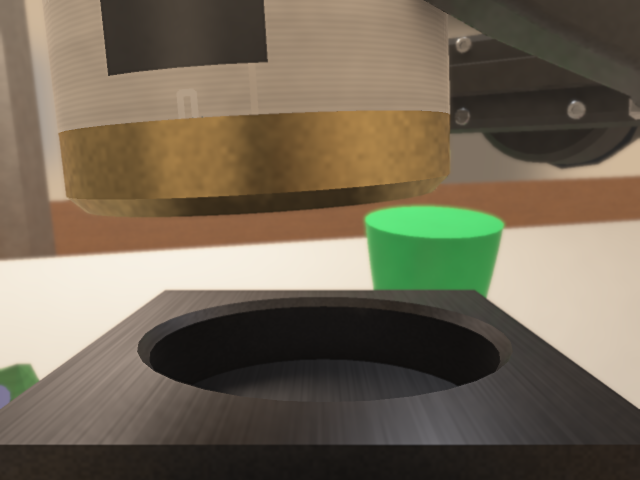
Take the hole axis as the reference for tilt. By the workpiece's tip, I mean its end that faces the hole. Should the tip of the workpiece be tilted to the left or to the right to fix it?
The tip should be tilted to the left.

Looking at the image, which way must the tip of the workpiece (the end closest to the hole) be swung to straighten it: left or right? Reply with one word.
left

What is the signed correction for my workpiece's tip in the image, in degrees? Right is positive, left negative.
-3°

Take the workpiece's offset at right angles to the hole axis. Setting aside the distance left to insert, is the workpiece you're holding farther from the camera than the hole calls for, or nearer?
Nearer

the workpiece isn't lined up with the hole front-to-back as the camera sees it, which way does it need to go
back, away from the camera

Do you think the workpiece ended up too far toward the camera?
Yes

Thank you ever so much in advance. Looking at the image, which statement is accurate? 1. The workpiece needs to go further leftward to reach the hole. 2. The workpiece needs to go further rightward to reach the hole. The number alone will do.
2

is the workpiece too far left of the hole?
yes

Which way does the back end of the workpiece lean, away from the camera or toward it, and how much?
Toward the camera, 2 degrees.

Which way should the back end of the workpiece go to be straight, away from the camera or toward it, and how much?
Away from the camera, 2 degrees.

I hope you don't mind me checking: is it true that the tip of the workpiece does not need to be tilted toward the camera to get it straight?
No
